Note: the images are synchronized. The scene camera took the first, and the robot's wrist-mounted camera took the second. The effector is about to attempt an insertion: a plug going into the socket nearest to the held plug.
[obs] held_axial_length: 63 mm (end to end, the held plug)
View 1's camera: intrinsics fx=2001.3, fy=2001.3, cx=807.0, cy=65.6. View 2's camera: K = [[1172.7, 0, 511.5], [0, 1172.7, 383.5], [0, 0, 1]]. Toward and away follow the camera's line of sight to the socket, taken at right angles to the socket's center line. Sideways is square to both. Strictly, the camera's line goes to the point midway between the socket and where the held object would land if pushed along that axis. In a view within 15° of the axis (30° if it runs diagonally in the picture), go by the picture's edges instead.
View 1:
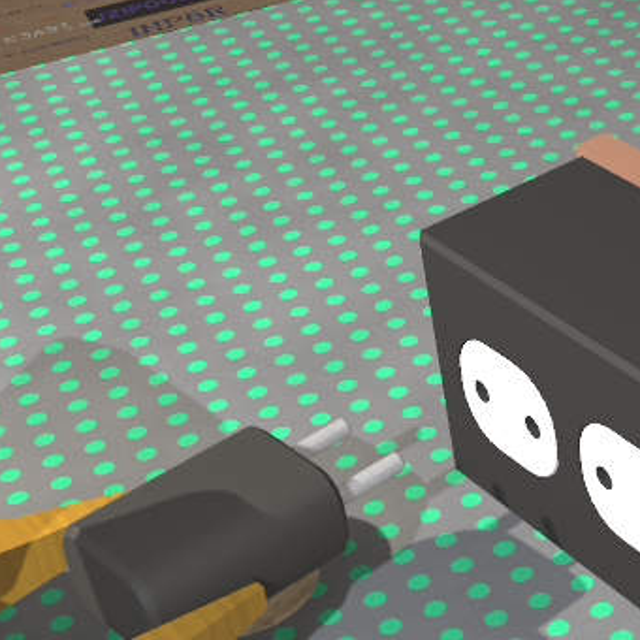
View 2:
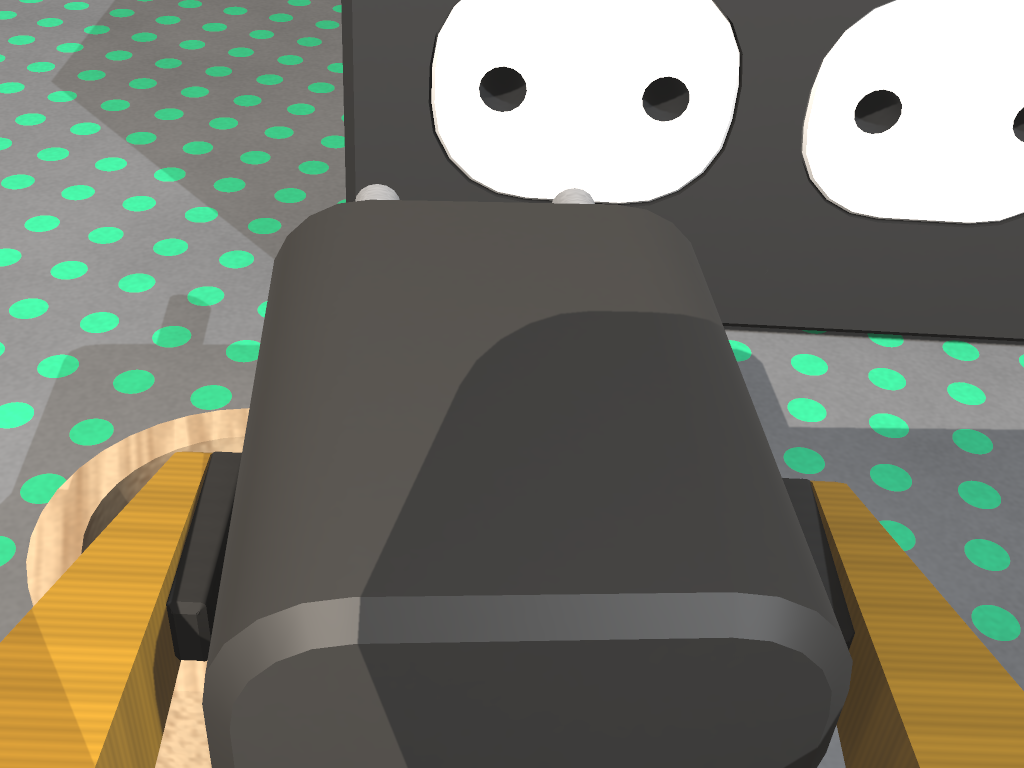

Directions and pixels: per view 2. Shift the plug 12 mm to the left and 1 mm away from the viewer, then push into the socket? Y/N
No. That move goes the wrong way. Swing the plug's rear end 4 degrees to the left, pivoting on its tip. Shift the plug 12 mm to the right and 1 mm away from the viewer. Then guide it straight in.
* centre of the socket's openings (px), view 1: [507, 409]
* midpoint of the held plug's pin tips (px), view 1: [372, 443]
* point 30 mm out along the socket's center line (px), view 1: [390, 472]
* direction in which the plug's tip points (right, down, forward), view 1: [0.68, -0.36, 0.64]
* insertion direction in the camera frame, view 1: [0.73, -0.34, 0.60]
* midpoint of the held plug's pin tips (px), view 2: [475, 203]
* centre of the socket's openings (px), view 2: [584, 94]
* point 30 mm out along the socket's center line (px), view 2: [600, 221]
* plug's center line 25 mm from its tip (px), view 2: [491, 352]
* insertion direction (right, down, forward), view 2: [0.00, -0.60, 0.80]
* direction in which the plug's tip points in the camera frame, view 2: [-0.07, -0.60, 0.79]
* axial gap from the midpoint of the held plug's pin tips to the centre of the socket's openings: 27 mm
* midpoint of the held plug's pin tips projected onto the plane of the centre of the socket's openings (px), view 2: [481, 92]
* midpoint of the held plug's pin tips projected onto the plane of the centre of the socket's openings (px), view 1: [475, 388]
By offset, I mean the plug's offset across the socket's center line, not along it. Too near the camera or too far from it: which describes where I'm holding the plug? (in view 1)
Too far from it.
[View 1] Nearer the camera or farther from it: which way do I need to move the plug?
Nearer the camera.
